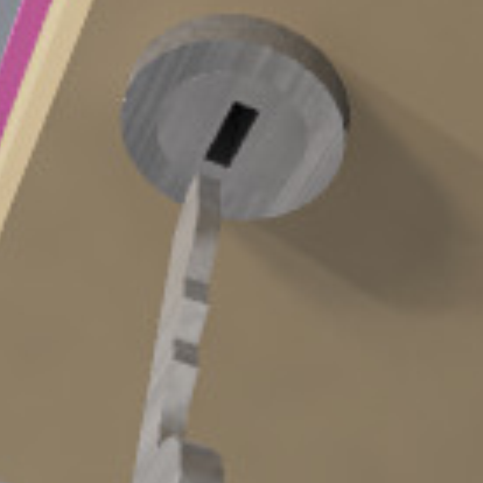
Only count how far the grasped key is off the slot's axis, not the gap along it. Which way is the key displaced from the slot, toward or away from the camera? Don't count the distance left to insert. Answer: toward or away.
toward
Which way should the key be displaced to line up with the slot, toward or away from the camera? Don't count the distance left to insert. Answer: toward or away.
away
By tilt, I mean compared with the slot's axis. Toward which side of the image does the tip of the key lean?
Left
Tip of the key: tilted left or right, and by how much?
Left by 3°
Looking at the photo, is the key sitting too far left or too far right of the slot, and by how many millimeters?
Too far left, 1.2 mm
